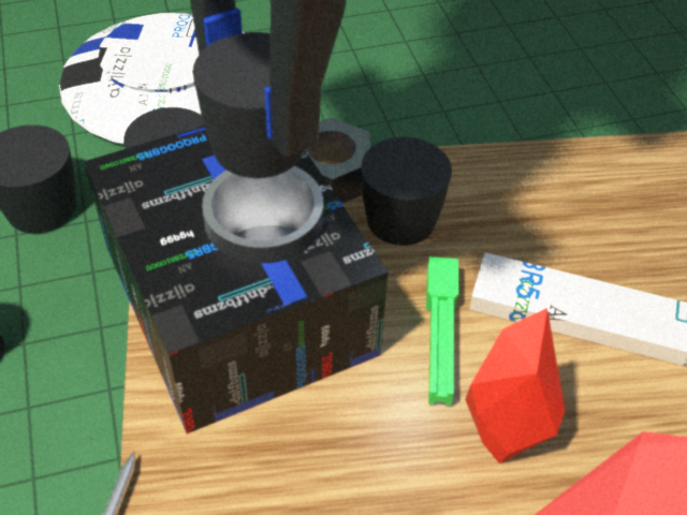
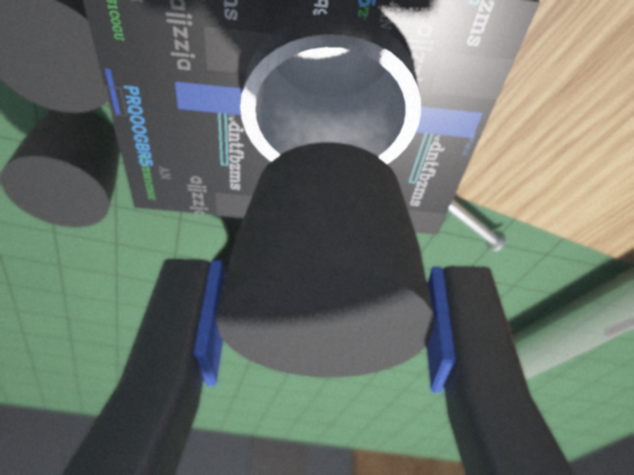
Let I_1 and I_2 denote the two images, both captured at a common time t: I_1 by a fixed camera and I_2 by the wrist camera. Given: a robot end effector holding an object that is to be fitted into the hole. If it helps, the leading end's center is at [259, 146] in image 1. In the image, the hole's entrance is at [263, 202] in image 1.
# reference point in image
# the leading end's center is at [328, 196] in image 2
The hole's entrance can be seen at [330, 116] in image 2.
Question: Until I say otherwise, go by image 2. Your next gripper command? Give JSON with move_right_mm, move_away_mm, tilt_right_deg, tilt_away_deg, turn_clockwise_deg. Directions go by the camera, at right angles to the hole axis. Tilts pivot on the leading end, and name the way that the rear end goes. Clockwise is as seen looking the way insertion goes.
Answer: {"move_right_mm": 0.0, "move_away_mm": -0.1, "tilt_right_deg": 0, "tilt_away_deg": 0, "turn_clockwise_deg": 0}
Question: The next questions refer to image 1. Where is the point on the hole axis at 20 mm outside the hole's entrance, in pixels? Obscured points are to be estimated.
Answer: [259, 157]
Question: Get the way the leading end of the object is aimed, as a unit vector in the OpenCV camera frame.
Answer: [-0.02, 0.65, 0.76]
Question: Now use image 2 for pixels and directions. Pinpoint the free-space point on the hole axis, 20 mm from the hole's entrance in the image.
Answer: [328, 180]
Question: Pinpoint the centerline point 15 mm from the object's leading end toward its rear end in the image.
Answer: [326, 258]
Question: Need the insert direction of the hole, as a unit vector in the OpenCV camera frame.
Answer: [0.03, -0.78, 0.62]
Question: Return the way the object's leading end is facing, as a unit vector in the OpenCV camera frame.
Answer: [0.04, -0.78, 0.63]
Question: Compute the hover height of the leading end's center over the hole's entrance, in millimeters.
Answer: 24.3
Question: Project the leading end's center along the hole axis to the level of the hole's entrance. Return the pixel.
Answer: [330, 116]
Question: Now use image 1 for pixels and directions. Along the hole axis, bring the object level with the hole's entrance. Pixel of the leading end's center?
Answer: [262, 202]
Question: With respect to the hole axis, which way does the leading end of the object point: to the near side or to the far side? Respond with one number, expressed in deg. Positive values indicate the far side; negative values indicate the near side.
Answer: 0
